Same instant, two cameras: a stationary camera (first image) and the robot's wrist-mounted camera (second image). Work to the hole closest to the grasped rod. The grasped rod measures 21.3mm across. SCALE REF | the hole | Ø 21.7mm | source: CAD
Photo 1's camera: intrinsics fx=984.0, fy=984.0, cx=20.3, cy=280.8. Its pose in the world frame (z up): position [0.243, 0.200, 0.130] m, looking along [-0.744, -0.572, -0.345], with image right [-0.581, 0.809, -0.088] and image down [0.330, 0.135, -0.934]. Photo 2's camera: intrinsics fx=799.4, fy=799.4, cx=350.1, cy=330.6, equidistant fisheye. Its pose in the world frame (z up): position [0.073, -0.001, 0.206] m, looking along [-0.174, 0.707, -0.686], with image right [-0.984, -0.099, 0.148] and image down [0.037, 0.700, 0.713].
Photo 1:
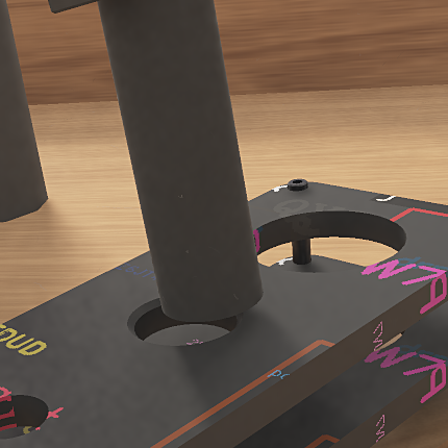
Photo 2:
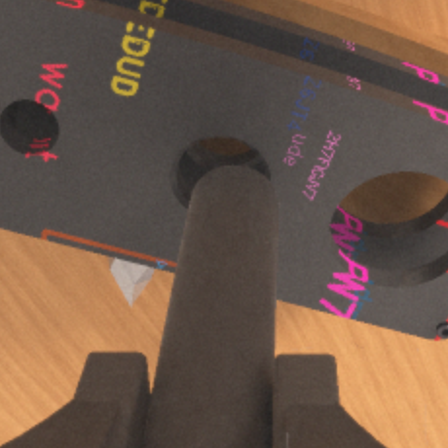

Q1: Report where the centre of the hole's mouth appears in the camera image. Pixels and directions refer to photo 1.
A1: [184, 317]
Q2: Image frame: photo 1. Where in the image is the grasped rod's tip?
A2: [211, 299]
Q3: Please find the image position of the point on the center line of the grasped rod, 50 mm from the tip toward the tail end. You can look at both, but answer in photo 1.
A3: [167, 67]
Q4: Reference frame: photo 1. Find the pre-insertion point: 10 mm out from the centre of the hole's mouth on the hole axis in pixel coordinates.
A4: [179, 275]
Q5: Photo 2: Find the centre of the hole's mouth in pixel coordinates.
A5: [220, 179]
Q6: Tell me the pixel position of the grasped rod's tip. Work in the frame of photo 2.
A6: [234, 204]
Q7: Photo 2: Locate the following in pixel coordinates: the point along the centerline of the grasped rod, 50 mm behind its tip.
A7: [219, 336]
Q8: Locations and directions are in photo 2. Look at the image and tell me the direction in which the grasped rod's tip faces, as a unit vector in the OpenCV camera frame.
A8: [-0.06, -0.63, 0.78]
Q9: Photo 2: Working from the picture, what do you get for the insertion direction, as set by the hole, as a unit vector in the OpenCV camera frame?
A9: [-0.06, -0.69, 0.72]
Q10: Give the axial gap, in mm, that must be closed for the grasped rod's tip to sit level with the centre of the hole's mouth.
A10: 3.3 mm
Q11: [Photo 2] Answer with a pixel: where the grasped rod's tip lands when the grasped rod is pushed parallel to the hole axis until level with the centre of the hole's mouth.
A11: [235, 196]
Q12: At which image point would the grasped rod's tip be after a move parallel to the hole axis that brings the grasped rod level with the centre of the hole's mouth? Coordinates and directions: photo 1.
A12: [213, 312]
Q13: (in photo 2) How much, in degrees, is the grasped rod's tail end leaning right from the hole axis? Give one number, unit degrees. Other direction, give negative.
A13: -0.8
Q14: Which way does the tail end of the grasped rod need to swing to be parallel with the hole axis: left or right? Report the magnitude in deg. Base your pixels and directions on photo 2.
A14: right, 0.8°
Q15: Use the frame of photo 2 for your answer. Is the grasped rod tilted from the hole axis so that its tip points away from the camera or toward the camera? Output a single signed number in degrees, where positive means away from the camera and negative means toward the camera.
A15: 5.0
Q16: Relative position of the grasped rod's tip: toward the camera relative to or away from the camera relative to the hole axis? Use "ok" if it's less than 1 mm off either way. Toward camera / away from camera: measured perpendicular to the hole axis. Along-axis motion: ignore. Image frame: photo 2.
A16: away
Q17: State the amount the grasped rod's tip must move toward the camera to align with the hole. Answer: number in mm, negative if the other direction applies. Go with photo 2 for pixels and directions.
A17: 4.6
